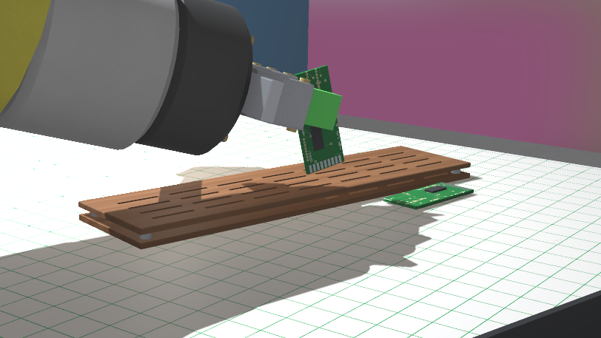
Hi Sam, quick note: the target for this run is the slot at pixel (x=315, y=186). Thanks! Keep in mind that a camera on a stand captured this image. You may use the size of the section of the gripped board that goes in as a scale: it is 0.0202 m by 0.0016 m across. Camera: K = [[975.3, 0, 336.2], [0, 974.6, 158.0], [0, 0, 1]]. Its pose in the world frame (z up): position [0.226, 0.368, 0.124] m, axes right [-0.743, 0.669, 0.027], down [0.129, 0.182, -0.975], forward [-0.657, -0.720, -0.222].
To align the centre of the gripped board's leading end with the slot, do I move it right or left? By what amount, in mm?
4.4 mm left

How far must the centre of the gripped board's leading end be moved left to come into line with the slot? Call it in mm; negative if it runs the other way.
4.4

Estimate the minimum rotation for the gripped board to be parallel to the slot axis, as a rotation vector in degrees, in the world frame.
[-3, -12, 0]

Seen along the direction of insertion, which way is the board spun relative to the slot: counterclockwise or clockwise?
It's spun clockwise.

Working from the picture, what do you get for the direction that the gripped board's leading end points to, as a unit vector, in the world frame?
[-0.21, 0.06, -0.98]

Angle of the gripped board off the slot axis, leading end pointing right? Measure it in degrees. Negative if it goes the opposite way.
11.3

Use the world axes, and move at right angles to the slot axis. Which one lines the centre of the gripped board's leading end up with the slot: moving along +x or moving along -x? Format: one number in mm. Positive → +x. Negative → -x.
-0.1

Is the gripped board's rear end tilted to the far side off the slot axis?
No

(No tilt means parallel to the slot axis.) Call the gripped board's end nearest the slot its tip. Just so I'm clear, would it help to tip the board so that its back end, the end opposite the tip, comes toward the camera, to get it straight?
No

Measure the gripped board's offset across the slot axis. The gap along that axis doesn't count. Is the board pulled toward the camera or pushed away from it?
pulled

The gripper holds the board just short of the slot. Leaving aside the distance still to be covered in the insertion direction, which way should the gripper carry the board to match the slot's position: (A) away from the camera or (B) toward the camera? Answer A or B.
A

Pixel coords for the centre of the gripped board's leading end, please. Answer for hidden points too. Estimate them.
[325, 167]

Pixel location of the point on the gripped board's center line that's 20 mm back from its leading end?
[318, 127]

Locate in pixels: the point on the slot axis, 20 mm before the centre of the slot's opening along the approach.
[316, 145]

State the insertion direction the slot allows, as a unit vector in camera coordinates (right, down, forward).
[-0.03, 0.97, 0.22]

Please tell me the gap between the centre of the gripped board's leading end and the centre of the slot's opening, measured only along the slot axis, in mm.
10.4

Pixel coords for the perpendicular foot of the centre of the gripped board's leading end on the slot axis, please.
[316, 165]

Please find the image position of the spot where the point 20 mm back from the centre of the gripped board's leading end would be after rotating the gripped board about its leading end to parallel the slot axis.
[326, 125]

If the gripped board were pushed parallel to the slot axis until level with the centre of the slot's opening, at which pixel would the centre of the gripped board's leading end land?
[325, 189]
